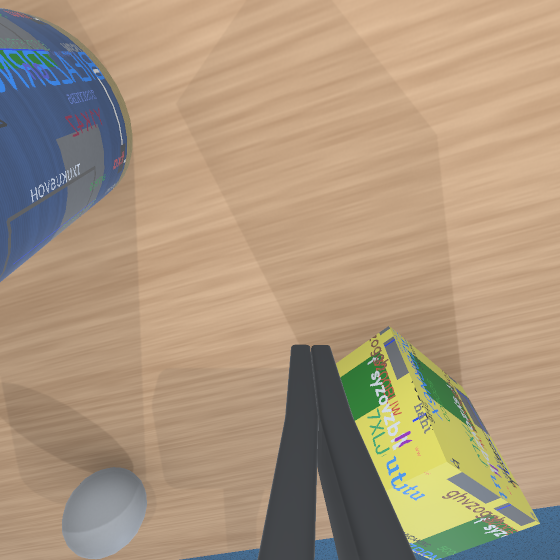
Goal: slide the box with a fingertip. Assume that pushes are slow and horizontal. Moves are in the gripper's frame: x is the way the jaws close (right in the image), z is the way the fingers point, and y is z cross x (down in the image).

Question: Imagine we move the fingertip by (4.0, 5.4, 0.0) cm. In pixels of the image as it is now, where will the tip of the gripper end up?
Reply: (412, 476)

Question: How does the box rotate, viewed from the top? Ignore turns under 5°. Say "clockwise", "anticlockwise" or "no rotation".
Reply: no rotation

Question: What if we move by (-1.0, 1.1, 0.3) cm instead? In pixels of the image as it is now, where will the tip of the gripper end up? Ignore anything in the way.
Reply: (271, 387)

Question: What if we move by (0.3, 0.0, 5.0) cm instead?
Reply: (306, 270)

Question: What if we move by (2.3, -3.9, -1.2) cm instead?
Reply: (458, 263)

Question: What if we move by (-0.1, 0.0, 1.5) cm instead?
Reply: (301, 329)

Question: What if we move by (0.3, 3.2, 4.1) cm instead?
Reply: (302, 346)

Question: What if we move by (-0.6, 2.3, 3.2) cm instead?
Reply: (281, 346)
